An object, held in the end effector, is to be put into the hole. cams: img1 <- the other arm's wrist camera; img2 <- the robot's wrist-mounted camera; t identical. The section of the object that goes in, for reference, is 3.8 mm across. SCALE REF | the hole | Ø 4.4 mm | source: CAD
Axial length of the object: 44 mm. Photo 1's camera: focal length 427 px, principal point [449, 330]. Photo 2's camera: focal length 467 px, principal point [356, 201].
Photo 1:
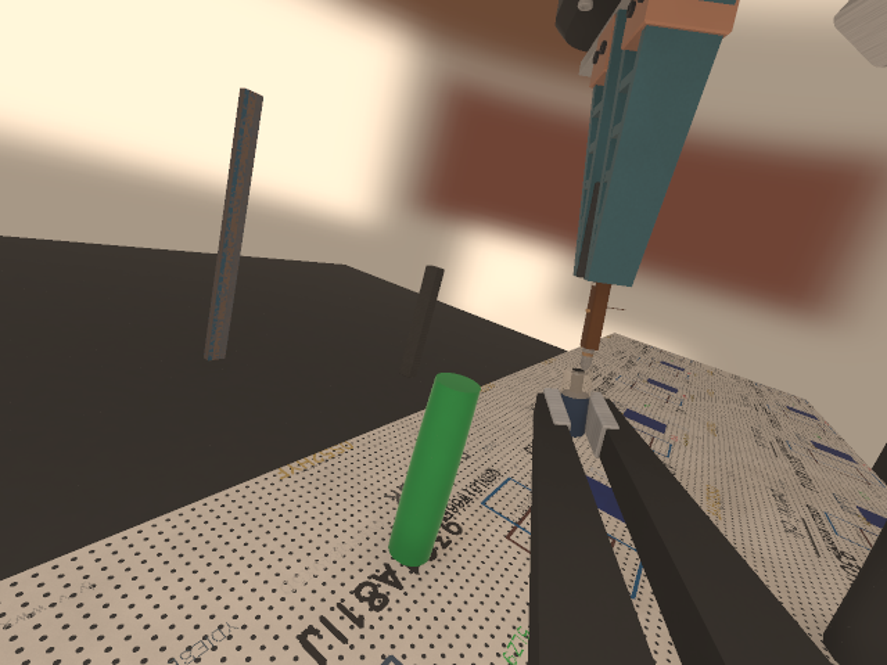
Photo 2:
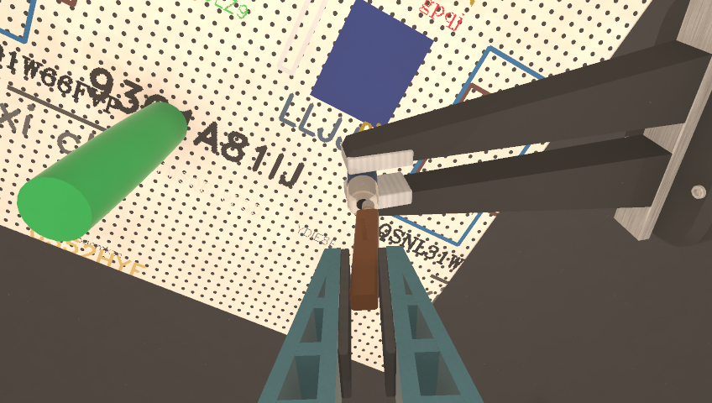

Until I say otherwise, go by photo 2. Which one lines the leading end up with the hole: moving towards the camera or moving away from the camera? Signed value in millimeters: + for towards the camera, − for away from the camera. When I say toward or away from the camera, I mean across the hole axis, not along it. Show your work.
Photo 2: leading end at [368, 201], hole at [363, 204]
Photo 1: leading end at [584, 369], hole at [578, 369]
Let g be the gap along the axis, d the offset away from photo 2's camera, and s the offset to the right in photo 2
s ≈ 1.7 mm
In photo 2 it looks -0.9 mm out along the axis: 0.6 g + 0.8 d - 0.01 s = -0.9
In photo 1 it looks 0.3 mm out along the axis: 0.96 g - 0.08 d - 0.26 s = 0.3
Solving: g = 0.6 mm, d = -1.6 mm
So: -1.6
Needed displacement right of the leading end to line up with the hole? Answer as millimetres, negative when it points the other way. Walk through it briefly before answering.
Leading end at [368, 201], hole at [363, 204]
Gap along the axis ≈ 0.7 mm
Pushed straight in, it lands at [368, 200]
Its miss has a component of 5.4 px right
Scale that way ≈ 3.17 px/mm
Offset = 5.4 / 3.17 = 1.7 mm
So: -1.7
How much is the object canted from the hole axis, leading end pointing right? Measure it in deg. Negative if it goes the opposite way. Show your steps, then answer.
Leading end at [368, 201]
30 mm back along its center line: [365, 263]
If it were straight, that would be at [371, 269]
The difference has a component of 6.1 px left
At about 3.84 px/mm, that's 6.1 / 3.84 = 1.6 mm
Its rear end leans asin(1.6 / 30) = 3° that way, so its leading end points right
So: 3
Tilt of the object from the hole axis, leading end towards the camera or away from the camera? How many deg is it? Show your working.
Leading end at [368, 201]
30 mm back along its center line: [365, 263]
If it were straight, that would be at [371, 269]
The difference has a component of 6.2 px towards the camera
At about 2.77 px/mm, that's 6.2 / 2.77 = 2.2 mm
Its rear end leans asin(2.2 / 30) = 4° that way, so its leading end points away from the camera
So: away, 4°
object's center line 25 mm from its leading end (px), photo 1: [598, 300]
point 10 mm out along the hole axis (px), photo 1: [582, 343]
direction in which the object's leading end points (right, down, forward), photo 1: [-0.14, 0.98, 0.16]
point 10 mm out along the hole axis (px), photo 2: [363, 224]
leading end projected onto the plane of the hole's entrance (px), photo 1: [584, 371]
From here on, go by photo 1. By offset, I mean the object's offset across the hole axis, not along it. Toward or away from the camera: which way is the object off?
Toward the camera
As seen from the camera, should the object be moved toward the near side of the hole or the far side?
far
